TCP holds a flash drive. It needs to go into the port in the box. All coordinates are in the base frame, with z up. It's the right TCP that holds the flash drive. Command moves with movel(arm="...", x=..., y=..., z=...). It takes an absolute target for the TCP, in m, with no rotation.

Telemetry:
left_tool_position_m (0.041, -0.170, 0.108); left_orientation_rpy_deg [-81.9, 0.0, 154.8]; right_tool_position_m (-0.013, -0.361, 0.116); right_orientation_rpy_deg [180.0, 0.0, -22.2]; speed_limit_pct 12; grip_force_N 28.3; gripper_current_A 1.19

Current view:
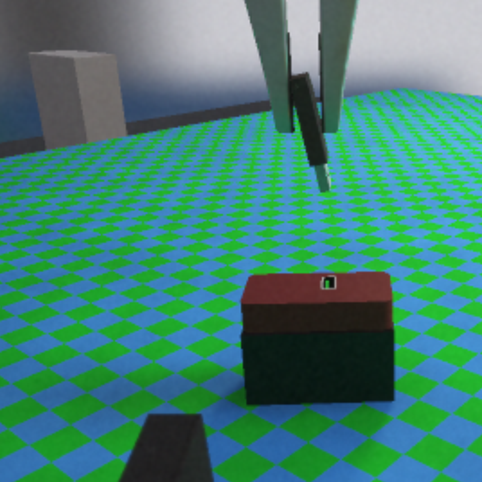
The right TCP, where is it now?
(-0.013, -0.361, 0.116)
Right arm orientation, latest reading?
[180.0, 0.0, -22.2]
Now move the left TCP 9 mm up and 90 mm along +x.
movel(arm="left", x=0.131, y=-0.170, z=0.117)
